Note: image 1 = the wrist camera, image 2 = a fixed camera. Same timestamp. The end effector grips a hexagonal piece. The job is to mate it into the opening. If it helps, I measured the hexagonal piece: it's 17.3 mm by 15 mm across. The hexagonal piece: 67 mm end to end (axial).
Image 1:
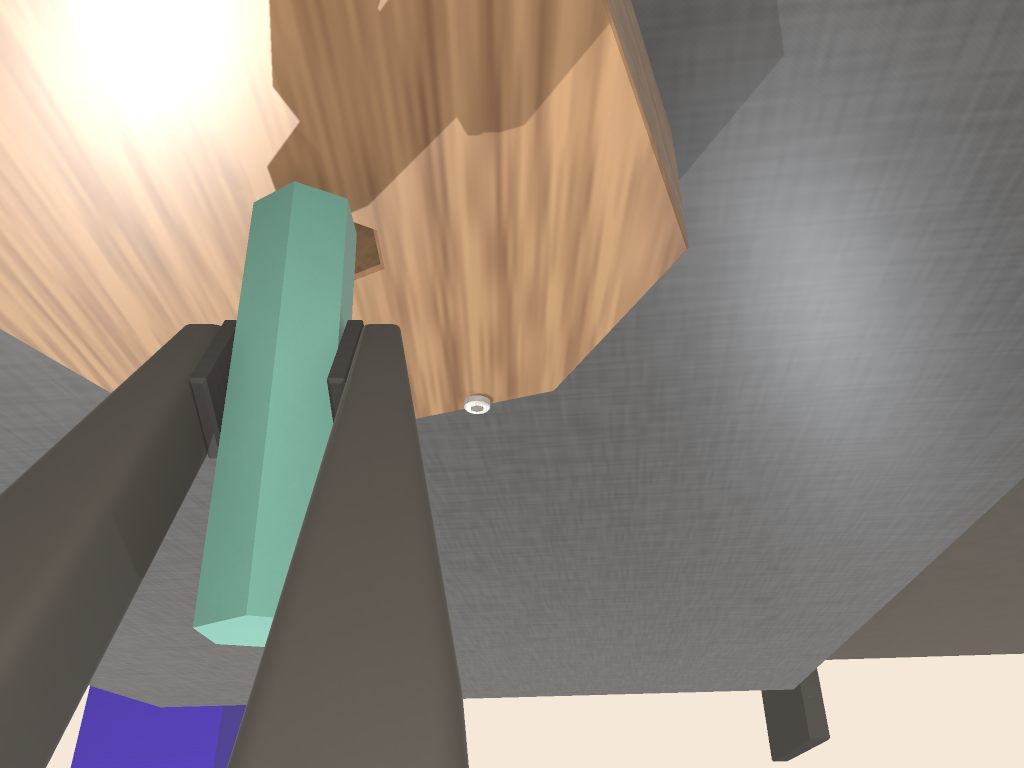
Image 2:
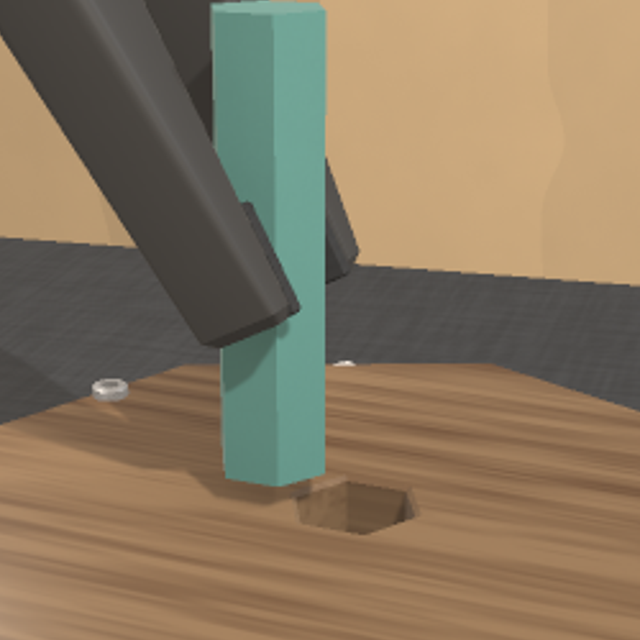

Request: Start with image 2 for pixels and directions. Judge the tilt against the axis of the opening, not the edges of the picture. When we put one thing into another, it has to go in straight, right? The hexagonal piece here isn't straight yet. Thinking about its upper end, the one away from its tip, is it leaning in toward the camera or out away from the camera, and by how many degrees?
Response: Out away from the camera, 2.3 degrees.
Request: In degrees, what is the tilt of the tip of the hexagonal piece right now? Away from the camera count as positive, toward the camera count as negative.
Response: -2.3°
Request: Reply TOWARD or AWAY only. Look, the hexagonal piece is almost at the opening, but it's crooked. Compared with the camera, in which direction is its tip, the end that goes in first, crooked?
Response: TOWARD
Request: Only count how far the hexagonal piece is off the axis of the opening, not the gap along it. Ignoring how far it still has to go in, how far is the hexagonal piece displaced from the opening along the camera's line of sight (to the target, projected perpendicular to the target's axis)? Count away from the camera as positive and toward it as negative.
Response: +4.9 mm
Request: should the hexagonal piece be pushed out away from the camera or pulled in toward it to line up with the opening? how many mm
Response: pulled in toward the camera, 4.9 mm
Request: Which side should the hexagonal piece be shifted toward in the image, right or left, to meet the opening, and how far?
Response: Right, 12.4 mm
